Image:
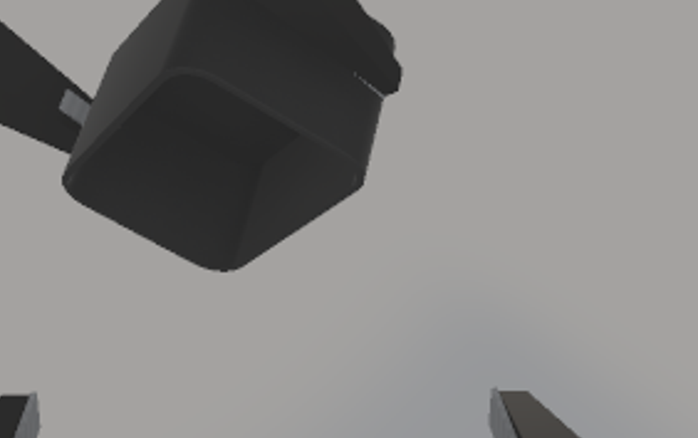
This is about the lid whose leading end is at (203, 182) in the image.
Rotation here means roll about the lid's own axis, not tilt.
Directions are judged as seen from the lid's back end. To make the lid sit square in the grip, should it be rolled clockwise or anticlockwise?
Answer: Anticlockwise

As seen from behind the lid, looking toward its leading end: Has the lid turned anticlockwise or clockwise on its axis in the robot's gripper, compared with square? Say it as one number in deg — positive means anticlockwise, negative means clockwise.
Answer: -11
